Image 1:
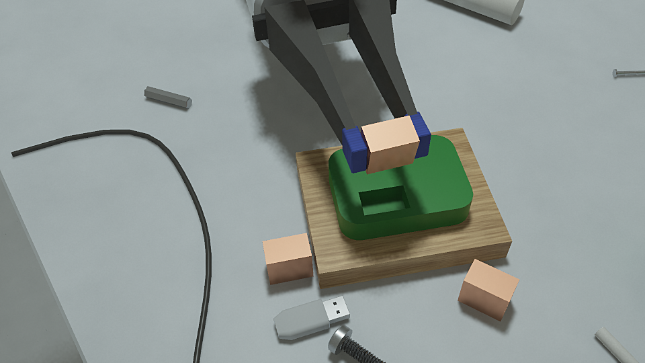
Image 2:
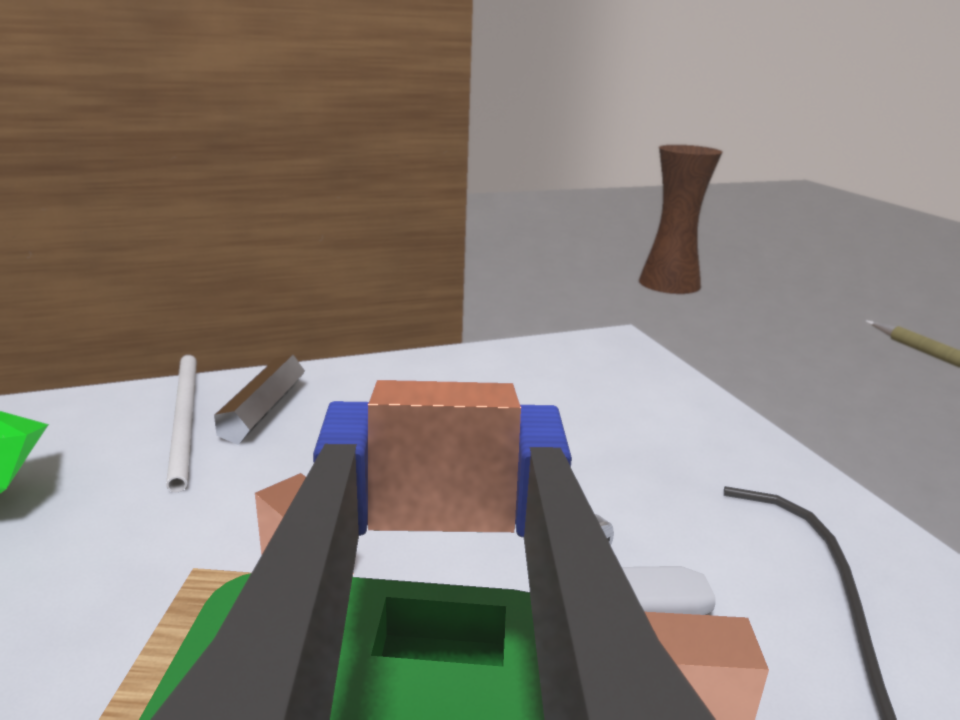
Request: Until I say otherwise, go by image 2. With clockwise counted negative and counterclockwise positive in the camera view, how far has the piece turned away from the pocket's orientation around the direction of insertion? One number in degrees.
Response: +6°

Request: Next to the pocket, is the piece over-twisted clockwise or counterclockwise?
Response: counterclockwise

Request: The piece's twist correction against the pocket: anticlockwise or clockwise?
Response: The twist correction is clockwise.

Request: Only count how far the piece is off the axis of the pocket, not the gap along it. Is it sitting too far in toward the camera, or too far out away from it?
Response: Too far in toward the camera

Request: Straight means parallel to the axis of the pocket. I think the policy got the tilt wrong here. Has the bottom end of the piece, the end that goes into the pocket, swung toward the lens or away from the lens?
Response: toward
